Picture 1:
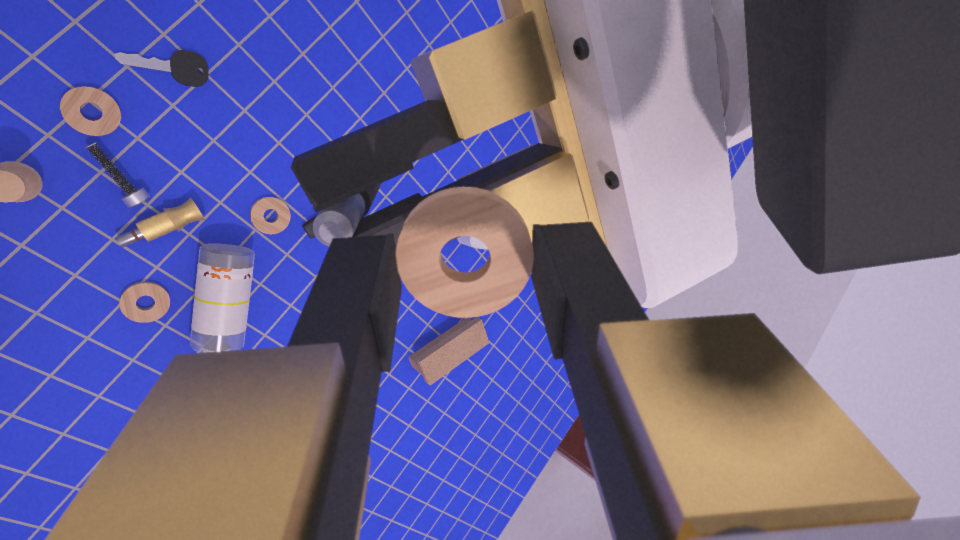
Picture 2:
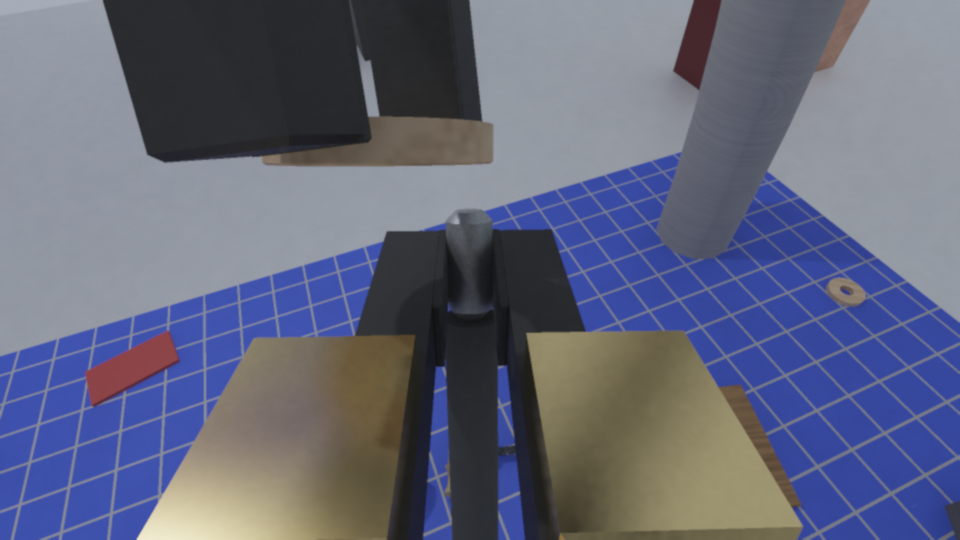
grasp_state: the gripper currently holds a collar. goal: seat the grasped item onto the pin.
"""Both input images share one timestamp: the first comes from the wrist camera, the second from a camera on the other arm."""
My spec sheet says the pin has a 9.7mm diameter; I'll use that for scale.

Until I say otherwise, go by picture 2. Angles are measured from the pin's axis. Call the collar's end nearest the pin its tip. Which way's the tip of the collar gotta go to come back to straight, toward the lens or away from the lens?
Away
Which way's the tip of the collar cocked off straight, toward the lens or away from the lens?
Toward
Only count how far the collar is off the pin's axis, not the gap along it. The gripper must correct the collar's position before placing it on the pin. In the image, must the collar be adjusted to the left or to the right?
To the right
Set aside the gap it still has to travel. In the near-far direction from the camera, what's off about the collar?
It's too near the camera.
